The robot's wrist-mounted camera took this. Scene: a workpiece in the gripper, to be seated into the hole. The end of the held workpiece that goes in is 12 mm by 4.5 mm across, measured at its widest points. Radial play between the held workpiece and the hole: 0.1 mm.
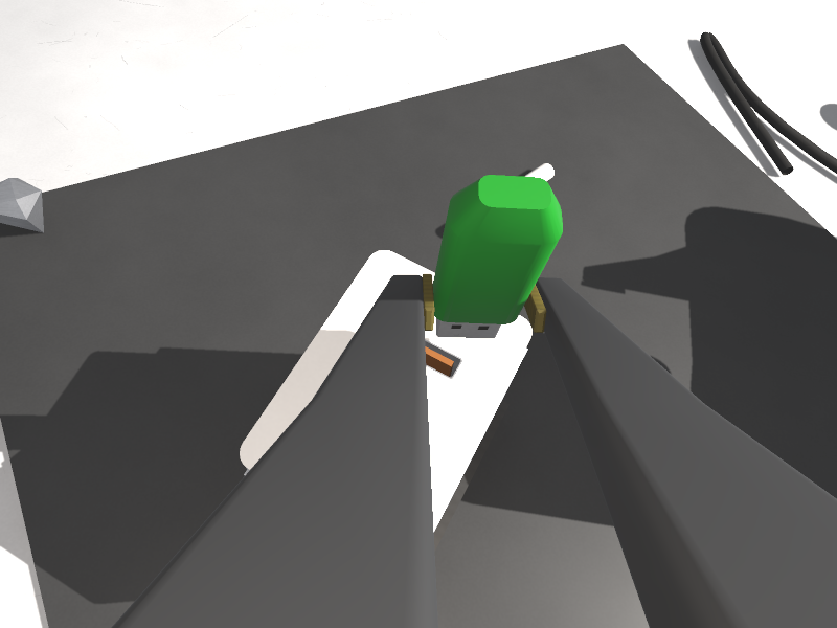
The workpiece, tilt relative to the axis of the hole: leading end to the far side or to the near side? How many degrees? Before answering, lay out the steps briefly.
If it were straight, the workpiece would be seen about 25° from end-on
It's seen about 24° from end-on
Its back end leans 25 - 24 = 1° to the near side, so its leading end points to the far side
Final answer: Far side, 1°
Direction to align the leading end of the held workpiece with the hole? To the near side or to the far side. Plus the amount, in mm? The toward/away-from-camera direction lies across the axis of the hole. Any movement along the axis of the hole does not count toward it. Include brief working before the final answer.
Leading end at [465, 328], hole at [431, 355]
Gap along the axis ≈ 9.3 mm
Pushed straight in, it lands at [461, 345]
Its miss has a component of 16.2 px to the far side
Scale that way ≈ 4.27 px/mm
Offset = 16.2 / 4.27 = 3.8 mm
Final answer: Near side, 3.8 mm
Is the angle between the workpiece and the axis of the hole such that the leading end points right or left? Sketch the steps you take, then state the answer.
Leading end at [465, 328]
30 mm back along its center line: [491, 255]
If it were straight, that would be at [485, 252]
The difference has a component of 7.3 px right
At about 6.21 px/mm, that's 7.3 / 6.21 = 1.2 mm
Its back end leans asin(1.2 / 30) = 2° that way, so its leading end points left
Final answer: Left
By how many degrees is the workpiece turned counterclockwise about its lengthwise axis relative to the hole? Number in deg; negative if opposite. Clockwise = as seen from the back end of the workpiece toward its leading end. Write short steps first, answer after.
Across its leading end, its midline runs from [436, 326] to [494, 329]
Matched to the hole, that would run from [439, 314] to [491, 342]
So it's rolled about 28° counterclockwise
Final answer: 28
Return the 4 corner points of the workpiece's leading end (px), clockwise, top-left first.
[436, 316], [494, 319], [495, 339], [436, 337]
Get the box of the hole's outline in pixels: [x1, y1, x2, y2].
[401, 334, 461, 378]
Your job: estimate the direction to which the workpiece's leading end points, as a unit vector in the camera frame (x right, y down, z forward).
[-0.07, 0.41, 0.91]
